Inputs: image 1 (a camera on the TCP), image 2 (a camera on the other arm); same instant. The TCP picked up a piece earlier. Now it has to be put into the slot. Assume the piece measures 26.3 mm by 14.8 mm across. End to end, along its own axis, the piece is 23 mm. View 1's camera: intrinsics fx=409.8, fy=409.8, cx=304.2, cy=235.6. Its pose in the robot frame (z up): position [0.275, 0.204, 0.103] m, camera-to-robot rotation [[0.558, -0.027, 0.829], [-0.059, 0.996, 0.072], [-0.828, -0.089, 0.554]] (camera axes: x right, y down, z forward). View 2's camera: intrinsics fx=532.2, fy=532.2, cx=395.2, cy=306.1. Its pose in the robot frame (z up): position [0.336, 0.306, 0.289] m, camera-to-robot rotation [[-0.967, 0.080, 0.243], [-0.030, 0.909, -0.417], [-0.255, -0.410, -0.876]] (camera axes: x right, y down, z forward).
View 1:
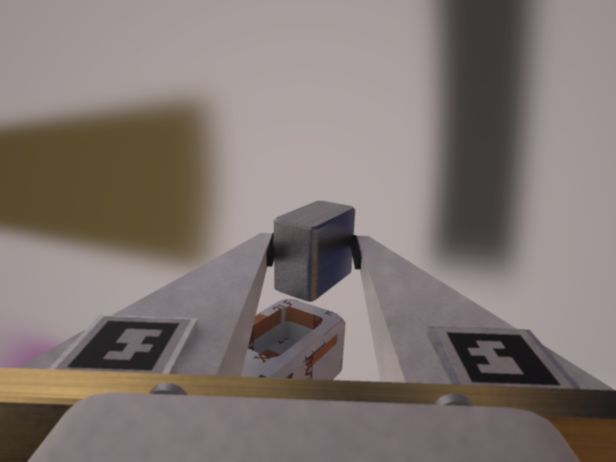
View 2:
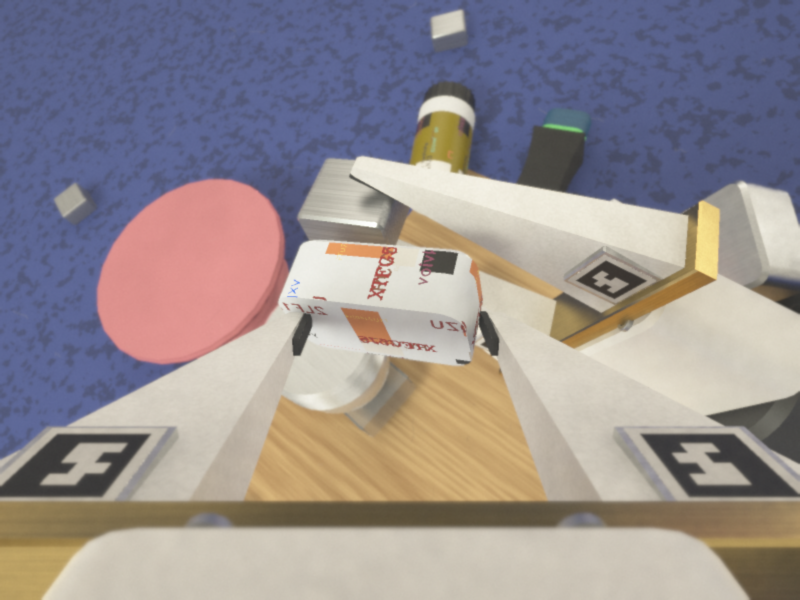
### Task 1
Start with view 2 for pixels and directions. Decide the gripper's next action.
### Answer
Tilt the piece's tail end 3° left, pivoting on its leading end. Shift the piece 13.6 mm right and 8.0 mm toward the camera. Then slide it straight in.

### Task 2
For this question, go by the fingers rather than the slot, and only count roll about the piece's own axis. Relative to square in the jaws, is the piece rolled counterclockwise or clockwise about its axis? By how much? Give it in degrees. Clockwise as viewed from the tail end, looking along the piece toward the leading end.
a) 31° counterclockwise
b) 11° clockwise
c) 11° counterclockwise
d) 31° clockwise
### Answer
d
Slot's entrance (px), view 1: [281, 329]
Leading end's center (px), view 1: [314, 281]
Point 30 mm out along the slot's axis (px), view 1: [283, 231]
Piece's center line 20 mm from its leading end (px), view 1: [316, 221]
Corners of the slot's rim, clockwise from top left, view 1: [229, 340], [286, 305], [327, 319], [274, 359]
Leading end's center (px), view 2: [344, 237]
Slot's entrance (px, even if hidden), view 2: [386, 271]
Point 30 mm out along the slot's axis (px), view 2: [413, 183]
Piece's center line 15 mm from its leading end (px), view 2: [361, 197]
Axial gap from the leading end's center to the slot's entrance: 10.5 mm
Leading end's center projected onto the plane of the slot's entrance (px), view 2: [333, 268]
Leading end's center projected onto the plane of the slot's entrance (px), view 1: [313, 310]

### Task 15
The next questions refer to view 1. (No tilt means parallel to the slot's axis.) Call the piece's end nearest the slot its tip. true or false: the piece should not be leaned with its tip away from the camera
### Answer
true

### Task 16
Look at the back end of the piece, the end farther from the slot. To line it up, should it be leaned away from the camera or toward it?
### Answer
Away
